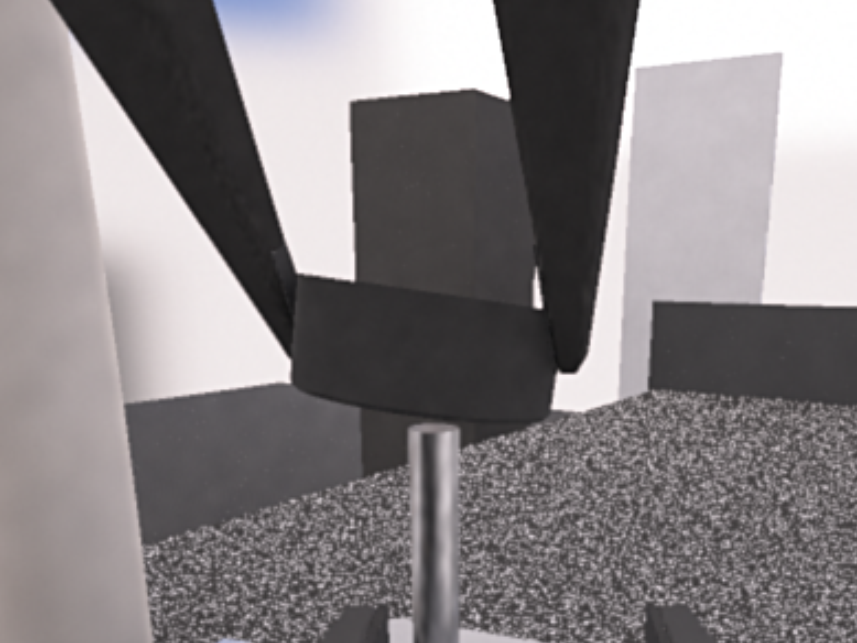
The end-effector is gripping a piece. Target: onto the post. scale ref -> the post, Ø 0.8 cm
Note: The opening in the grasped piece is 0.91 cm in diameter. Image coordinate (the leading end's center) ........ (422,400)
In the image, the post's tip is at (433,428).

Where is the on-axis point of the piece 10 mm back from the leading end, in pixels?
(429,335)
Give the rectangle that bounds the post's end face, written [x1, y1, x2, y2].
[408, 423, 458, 432]
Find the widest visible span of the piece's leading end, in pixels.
262
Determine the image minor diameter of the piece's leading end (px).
31
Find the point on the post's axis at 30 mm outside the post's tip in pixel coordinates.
(431,228)
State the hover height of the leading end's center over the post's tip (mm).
4.6
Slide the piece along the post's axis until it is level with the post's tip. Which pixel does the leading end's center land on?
(422,429)
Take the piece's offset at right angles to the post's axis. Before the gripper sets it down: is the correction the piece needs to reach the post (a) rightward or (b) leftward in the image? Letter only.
a
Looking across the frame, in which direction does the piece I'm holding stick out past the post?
To the left.
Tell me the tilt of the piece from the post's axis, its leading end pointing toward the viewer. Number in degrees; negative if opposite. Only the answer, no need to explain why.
1
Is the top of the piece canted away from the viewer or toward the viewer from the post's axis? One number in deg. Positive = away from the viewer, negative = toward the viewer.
1
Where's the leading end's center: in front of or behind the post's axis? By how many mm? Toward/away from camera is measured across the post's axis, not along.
0.9 mm in front
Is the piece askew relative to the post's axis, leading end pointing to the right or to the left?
left
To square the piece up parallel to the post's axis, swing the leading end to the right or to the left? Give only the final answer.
right
